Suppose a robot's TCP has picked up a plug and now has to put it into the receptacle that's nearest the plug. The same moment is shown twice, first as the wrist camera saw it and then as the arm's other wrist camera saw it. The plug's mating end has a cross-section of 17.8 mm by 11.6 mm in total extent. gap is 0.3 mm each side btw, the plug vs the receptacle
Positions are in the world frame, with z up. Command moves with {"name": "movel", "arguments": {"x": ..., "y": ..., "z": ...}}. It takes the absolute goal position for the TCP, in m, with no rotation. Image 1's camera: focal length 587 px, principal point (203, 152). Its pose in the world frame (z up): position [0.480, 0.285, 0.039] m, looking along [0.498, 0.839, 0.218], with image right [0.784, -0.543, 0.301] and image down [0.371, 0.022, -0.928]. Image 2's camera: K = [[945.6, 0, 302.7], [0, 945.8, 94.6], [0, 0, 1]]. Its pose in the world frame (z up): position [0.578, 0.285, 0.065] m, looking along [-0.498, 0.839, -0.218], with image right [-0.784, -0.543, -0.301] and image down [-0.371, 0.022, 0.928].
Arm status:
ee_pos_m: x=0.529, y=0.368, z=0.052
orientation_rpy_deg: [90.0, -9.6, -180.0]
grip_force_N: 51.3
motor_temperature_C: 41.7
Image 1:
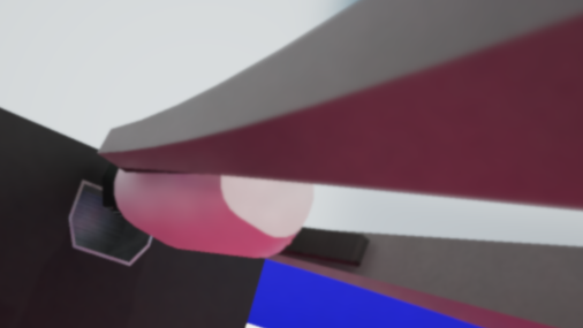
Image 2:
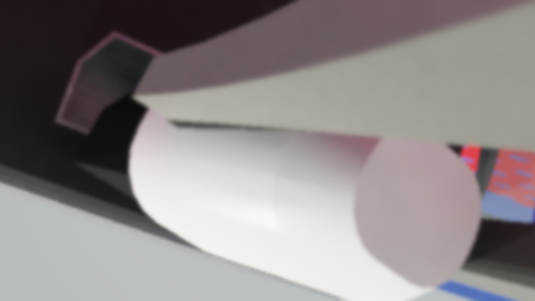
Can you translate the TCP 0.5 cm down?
{"name": "movel", "arguments": {"x": 0.529, "y": 0.368, "z": 0.047}}
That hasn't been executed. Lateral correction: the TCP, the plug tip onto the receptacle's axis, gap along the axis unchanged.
{"name": "movel", "arguments": {"x": 0.529, "y": 0.368, "z": 0.045}}
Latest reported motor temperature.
41.7 C
